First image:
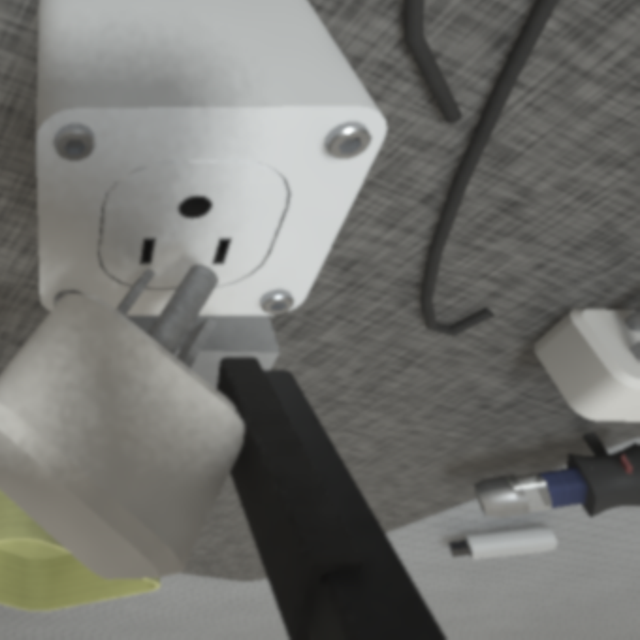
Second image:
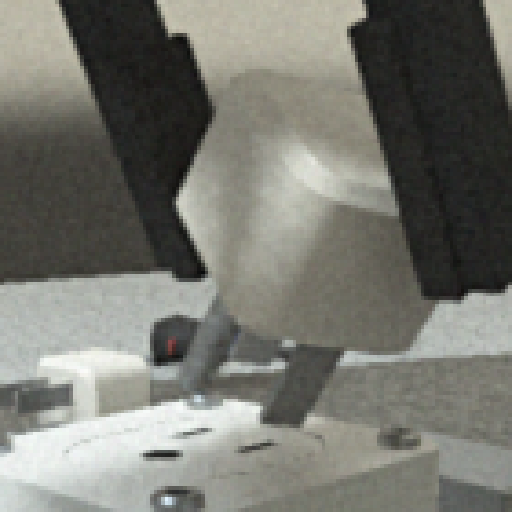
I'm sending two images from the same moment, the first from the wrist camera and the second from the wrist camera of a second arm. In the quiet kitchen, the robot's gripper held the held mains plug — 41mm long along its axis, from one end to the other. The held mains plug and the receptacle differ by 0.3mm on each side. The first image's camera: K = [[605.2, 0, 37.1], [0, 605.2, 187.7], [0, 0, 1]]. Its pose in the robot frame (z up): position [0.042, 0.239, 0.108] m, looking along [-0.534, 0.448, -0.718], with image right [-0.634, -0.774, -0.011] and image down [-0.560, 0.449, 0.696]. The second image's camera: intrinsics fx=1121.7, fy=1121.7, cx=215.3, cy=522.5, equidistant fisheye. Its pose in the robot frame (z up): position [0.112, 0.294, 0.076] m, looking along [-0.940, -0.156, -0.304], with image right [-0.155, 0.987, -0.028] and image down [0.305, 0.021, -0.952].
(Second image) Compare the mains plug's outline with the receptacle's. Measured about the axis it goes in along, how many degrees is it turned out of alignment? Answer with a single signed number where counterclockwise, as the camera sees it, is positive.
-19.1 degrees
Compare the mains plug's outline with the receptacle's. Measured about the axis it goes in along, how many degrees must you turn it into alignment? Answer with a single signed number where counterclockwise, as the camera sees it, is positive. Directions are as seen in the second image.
+19.1 degrees
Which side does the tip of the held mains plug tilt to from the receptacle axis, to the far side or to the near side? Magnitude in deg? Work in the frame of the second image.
26.5° to the far side
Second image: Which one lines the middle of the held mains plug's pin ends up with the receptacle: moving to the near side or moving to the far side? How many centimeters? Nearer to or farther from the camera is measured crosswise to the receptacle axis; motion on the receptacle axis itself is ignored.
0.41 cm to the near side
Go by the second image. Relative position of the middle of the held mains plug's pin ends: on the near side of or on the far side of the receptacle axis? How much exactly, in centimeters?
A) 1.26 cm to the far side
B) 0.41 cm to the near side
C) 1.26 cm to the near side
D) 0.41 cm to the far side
D
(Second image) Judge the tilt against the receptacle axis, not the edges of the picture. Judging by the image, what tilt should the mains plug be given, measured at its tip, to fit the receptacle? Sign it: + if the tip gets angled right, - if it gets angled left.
23.5°
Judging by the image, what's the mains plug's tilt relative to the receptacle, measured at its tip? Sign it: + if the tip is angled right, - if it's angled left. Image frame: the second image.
-23.5°
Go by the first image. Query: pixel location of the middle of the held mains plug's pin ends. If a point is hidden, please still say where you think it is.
(188, 288)
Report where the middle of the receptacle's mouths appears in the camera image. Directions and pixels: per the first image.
(189, 231)
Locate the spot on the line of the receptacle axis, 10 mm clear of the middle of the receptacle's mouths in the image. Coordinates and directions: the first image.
(200, 280)
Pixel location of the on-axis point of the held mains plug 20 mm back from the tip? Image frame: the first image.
(128, 381)
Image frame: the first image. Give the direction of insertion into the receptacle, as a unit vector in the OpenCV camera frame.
[0.01, -0.70, 0.72]
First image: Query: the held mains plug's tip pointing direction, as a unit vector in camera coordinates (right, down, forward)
[0.58, -0.59, 0.56]
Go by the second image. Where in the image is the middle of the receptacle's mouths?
(195, 446)
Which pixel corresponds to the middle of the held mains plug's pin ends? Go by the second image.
(230, 388)
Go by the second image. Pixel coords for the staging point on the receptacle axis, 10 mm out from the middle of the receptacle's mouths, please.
(193, 372)
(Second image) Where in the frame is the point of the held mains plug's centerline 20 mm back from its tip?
(291, 272)
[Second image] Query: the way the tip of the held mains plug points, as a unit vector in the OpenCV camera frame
[-0.38, 0.67, 0.64]
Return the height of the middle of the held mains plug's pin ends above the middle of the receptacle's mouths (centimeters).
0.69
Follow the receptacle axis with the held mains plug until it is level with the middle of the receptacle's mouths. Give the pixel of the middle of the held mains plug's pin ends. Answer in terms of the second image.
(231, 438)
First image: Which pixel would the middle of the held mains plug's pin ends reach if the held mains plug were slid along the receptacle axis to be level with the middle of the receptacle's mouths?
(182, 256)
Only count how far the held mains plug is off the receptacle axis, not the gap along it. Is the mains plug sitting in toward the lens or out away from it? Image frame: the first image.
out
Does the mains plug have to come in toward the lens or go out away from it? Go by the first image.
in
